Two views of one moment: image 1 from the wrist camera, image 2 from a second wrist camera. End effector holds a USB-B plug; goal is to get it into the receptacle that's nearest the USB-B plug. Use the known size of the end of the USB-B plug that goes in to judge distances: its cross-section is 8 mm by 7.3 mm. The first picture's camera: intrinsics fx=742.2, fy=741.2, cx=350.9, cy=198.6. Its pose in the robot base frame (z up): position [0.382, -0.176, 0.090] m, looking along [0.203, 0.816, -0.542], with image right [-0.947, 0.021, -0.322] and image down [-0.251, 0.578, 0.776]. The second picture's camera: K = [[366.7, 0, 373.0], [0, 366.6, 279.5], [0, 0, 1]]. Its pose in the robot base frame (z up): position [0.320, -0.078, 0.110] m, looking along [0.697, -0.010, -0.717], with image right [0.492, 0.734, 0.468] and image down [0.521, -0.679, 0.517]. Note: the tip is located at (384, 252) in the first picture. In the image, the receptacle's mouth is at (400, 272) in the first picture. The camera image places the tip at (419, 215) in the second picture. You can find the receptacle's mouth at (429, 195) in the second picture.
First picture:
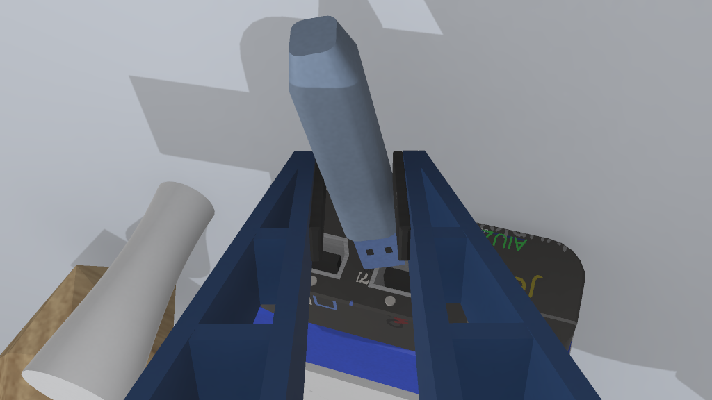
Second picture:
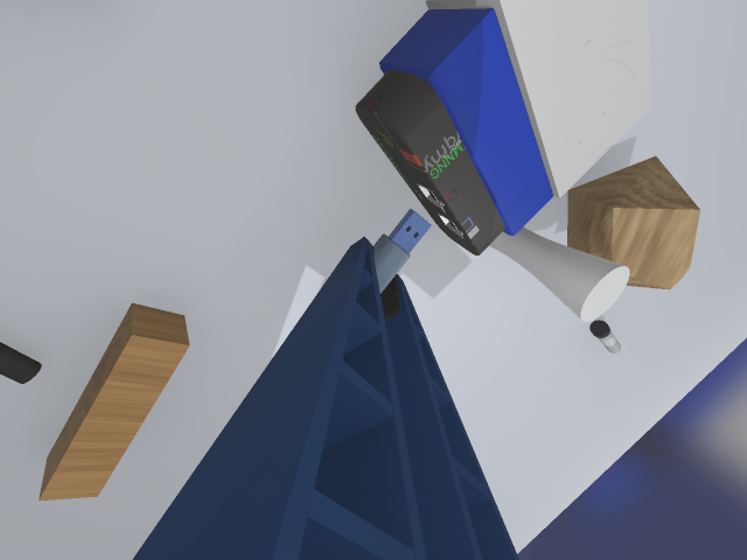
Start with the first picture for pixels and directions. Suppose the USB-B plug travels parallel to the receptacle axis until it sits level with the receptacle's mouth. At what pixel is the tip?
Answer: (386, 269)

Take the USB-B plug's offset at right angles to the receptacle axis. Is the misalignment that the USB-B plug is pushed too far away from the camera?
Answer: Yes

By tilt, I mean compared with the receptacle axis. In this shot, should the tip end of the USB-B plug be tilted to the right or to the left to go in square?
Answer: It should be tilted to the left.

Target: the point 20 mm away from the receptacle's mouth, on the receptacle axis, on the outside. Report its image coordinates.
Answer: (396, 214)

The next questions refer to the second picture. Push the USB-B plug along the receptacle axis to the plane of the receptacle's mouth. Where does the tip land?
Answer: (433, 201)

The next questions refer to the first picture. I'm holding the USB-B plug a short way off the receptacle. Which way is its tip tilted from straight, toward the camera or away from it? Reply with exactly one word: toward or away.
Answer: toward

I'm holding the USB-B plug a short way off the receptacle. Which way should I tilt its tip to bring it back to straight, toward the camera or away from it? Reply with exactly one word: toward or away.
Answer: away

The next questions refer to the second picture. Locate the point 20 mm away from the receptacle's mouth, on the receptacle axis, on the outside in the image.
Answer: (386, 239)

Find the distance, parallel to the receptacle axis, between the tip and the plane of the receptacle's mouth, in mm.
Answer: 6.7 mm

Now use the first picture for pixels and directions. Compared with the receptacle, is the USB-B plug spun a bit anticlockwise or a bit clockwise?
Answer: anticlockwise

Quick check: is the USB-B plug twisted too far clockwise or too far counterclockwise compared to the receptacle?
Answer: counterclockwise

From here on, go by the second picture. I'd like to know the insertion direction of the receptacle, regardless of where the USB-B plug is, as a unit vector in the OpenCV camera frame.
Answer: [0.70, -0.71, -0.06]

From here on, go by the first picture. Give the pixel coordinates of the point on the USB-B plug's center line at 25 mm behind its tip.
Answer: (356, 168)
